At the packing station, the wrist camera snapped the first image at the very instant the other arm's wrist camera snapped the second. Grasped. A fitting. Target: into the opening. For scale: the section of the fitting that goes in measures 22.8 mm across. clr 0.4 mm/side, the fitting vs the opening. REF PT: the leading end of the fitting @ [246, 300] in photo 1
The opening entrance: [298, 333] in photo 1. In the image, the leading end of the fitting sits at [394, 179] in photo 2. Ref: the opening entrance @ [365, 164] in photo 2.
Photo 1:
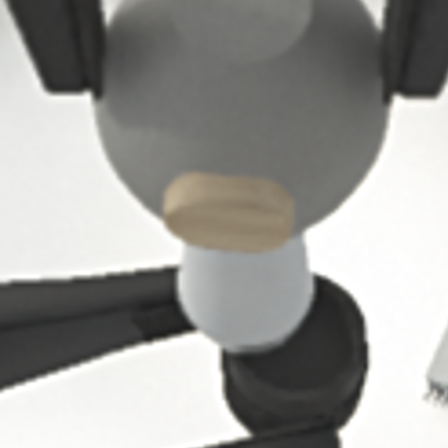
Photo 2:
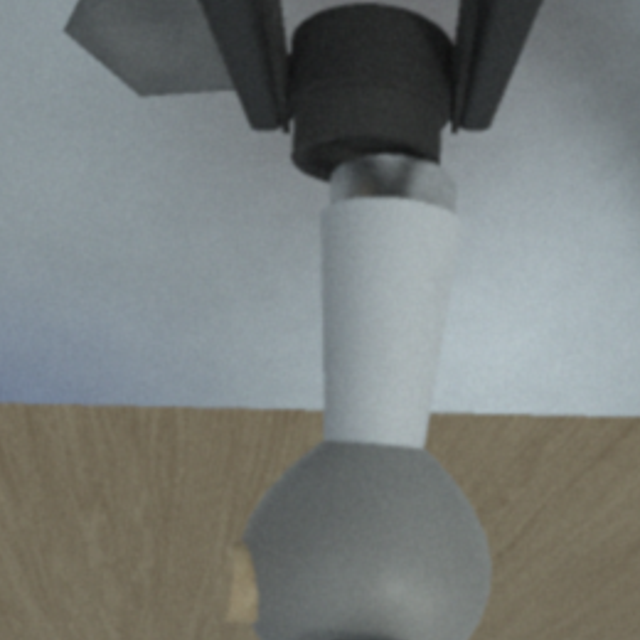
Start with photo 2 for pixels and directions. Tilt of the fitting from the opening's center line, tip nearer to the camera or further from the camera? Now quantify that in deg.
Further, 1.1°
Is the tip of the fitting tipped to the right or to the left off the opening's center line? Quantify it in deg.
Right, 1.4°
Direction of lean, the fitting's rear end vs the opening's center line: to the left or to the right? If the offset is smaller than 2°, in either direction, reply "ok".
ok
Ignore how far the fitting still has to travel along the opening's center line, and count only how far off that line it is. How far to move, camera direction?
9.6 mm away from the camera.
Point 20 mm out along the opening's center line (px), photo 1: [303, 287]
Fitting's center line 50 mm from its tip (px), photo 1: [244, 165]
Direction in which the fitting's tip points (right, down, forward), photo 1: [-0.01, 0.30, 0.96]
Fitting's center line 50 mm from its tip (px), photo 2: [372, 456]
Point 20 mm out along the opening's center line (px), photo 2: [359, 266]
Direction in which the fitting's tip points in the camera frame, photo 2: [0.08, -0.99, 0.11]
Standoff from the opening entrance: 6.0 mm
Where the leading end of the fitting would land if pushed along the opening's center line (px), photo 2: [396, 147]
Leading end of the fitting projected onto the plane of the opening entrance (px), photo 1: [246, 314]
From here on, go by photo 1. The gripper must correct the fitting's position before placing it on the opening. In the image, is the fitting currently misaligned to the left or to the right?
To the left
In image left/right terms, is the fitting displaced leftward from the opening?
Yes
